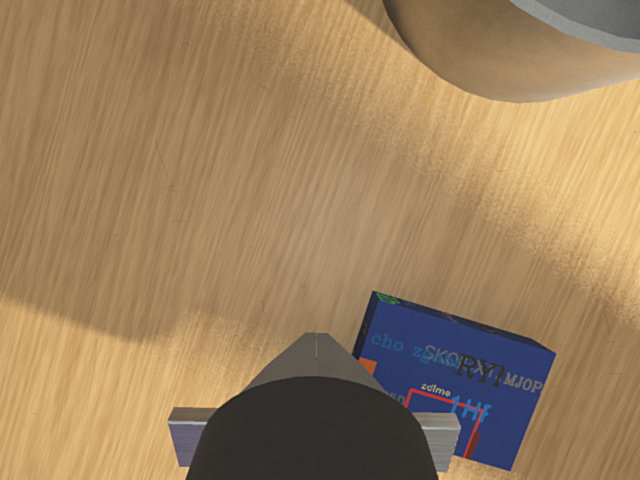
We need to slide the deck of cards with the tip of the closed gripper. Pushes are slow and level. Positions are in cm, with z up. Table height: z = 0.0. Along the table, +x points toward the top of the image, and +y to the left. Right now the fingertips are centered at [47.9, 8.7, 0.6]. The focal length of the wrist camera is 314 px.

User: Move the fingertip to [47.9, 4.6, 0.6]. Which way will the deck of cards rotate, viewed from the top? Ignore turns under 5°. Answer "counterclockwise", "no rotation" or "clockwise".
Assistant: clockwise

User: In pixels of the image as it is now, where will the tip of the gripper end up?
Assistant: [400, 338]

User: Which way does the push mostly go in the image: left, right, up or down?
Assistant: right

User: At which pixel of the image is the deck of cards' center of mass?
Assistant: [439, 378]

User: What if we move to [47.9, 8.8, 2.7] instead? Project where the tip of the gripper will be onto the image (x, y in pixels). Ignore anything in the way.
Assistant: [313, 360]

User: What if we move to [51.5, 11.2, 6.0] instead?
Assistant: [231, 297]
